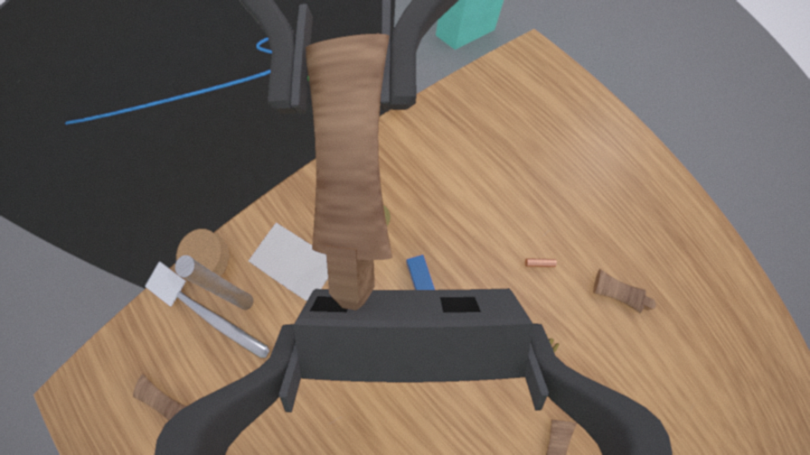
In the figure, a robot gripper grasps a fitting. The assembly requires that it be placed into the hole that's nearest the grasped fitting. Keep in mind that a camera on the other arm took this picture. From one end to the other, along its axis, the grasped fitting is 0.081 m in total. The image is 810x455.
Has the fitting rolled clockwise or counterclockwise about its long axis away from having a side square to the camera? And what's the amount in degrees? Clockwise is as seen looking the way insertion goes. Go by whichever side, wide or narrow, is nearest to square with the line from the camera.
clockwise, 32 deg
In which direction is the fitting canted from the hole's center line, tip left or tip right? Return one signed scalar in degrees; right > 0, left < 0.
1
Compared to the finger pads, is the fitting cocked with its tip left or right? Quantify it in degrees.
right, 1 deg
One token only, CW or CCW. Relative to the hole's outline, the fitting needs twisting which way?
CCW
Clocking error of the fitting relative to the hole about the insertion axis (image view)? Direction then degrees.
CW 23 deg
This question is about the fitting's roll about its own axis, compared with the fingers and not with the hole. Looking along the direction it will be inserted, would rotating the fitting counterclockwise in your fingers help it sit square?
Yes
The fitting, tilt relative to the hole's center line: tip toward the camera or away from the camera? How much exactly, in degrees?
0 deg
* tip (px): (353, 305)
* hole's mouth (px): (331, 304)
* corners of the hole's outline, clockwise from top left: (317, 296), (351, 296), (346, 312), (309, 311)
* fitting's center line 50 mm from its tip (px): (345, 147)
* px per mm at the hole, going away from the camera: 1.3
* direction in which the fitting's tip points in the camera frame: [0.01, 0.97, 0.24]
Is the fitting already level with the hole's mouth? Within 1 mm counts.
yes
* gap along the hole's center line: 0.2 mm
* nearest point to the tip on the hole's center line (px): (331, 303)
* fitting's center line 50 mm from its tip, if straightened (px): (347, 147)
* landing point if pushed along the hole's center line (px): (353, 306)
